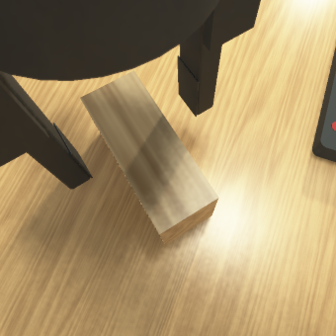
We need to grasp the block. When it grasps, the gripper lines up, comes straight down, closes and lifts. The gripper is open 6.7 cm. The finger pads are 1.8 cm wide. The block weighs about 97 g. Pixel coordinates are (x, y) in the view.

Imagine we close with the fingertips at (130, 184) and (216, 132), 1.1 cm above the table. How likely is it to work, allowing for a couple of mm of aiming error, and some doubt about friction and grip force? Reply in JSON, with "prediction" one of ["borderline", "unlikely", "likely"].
{"prediction": "borderline"}
